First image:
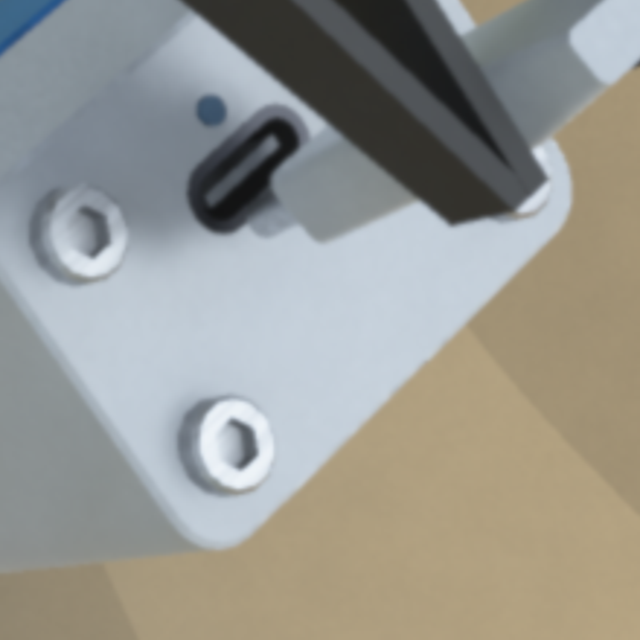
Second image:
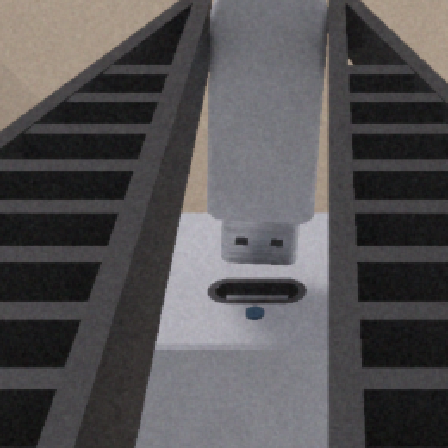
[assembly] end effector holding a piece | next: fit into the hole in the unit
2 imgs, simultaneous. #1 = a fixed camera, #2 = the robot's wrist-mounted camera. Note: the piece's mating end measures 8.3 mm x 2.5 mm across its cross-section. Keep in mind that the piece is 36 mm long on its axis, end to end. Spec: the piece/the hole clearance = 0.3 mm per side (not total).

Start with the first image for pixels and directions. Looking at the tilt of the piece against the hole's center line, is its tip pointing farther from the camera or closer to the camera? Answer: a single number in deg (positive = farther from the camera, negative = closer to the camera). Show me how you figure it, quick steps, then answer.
Tip at x=294, y=190
30 mm back along its center line: x=562, y=56
If it were straight, that would be at x=633, y=100
The difference has a component of 50.8 px closer to the camera
At about 14.66 px/mm, that's 50.8 / 14.66 = 3.5 mm
Its back end leans asin(3.5 / 30) = 7° that way, so its tip points farther from the camera
=> 7
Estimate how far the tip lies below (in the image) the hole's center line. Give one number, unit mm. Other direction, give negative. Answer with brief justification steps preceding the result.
Tip at x=294, y=190, hole at x=249, y=168
Gap along the axis ≈ 2.7 mm
Pushed straight in, it lands at x=267, y=197
Its miss has a component of 32.8 px down in the image
Scale that way ≈ 16.33 px/mm
Offset = 32.8 / 16.33 = 2.0 mm
=> 2.0
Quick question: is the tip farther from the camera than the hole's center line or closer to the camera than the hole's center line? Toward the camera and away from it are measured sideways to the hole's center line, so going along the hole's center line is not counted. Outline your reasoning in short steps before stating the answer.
The first image: tip at x=294, y=190, hole at x=249, y=168
The second image: tip at x=258, y=258, hole at x=257, y=291
Let g be the gap along the axis, d the offset away from the first image's camera, and s the offset downward in the first image
s ≈ 2.0 mm
In the first image it looks 2.2 mm out along the axis: 0.6 g + 0.8 d - 0.01 s = 2.2
In the second image it looks 0.3 mm across the axis (right is positive): -0.89 d + 0.45 s = 0.3
Solving: g = 2.8 mm, d = 0.7 mm
=> farther
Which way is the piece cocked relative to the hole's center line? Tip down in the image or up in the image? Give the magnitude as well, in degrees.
down, 6°
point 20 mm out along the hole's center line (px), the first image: x=458, y=110
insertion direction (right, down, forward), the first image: [-0.41, 0.17, 0.90]
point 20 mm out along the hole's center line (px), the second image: x=252, y=123
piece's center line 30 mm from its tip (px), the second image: x=269, y=16
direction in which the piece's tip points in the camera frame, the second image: [-0.06, 0.86, 0.51]
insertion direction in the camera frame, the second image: [0.00, 0.92, 0.38]
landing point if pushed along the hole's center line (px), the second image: x=259, y=279
